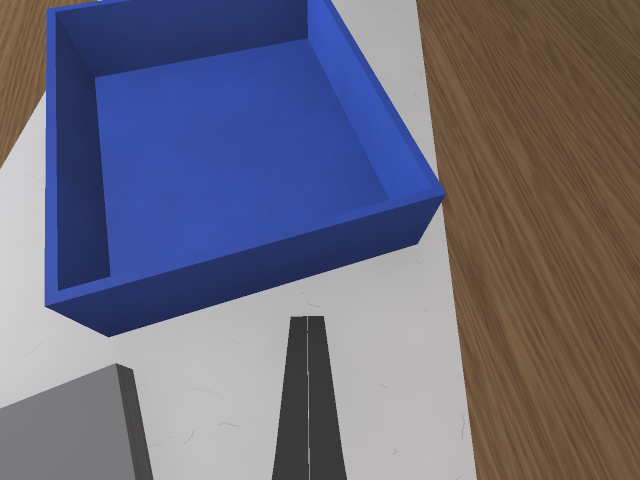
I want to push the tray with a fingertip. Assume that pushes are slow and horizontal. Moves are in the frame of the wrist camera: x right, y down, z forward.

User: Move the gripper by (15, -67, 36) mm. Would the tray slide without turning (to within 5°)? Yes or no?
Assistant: No

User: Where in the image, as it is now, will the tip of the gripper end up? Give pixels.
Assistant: (339, 178)

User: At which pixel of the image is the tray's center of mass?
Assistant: (229, 134)

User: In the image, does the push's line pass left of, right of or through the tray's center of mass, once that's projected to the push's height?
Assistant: Right of it

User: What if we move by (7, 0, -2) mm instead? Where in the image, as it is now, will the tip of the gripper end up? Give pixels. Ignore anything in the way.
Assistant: (324, 327)
